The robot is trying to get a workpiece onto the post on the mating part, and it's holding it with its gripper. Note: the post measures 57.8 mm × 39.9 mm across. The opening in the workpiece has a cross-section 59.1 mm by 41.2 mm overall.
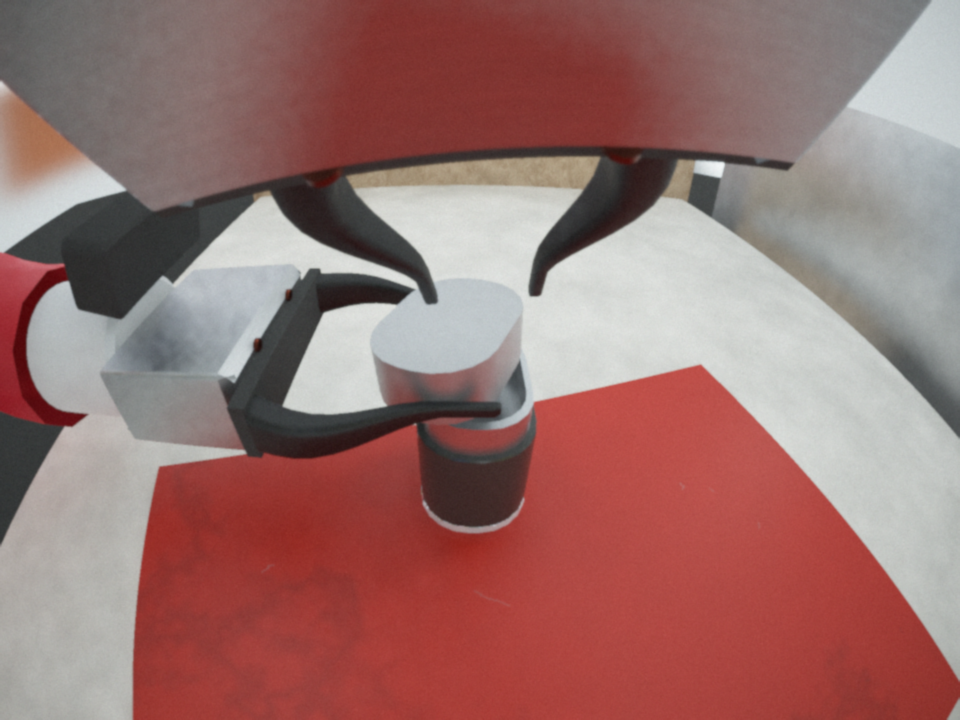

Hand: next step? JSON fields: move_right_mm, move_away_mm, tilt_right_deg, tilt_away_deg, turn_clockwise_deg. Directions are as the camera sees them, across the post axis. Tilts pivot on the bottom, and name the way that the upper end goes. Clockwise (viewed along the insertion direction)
{"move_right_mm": 8.9, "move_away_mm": -0.4, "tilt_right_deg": 3, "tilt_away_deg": 0, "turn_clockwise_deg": -25}
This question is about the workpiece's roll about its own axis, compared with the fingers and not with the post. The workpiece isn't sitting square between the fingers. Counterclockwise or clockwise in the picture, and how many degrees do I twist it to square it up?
Counterclockwise, 24.9°
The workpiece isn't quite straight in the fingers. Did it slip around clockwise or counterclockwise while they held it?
It slipped around clockwise, 24.9 degrees.
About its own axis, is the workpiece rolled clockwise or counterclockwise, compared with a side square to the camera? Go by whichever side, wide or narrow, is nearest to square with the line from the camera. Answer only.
Clockwise
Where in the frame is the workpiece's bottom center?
[453, 366]
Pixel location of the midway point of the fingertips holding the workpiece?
[493, 347]
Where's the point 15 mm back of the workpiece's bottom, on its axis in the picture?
[450, 332]
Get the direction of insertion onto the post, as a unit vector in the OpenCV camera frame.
[-0.04, 0.80, 0.60]
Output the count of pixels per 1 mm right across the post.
2.7
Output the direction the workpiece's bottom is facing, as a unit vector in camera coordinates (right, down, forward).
[0.02, 0.80, 0.60]
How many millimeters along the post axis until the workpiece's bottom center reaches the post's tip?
3.1 mm
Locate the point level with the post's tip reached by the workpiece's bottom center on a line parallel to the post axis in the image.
[453, 372]
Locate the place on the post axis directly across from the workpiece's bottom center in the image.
[477, 367]
